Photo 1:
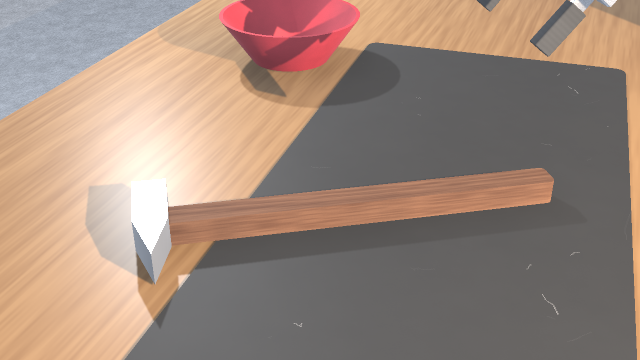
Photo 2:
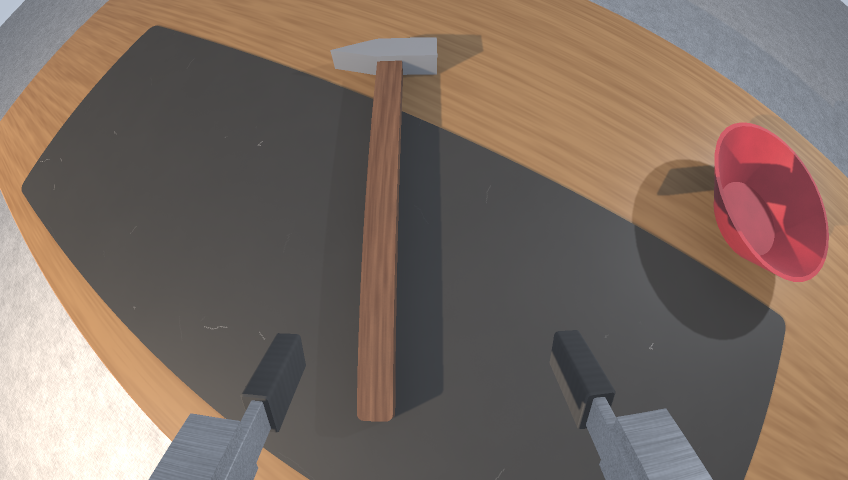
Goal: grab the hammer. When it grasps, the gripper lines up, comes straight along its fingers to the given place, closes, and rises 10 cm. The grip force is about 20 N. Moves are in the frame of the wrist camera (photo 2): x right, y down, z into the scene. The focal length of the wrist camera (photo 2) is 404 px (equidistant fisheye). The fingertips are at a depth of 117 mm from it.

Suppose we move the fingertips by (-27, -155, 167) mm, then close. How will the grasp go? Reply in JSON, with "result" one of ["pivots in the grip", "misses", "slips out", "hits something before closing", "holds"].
{"result": "holds"}

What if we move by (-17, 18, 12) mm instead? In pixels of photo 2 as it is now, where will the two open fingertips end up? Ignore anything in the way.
(270, 387) and (487, 391)

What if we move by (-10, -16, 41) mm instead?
(307, 285) and (497, 284)

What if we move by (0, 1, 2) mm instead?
(306, 353) and (548, 350)

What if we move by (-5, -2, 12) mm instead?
(298, 335) and (525, 334)
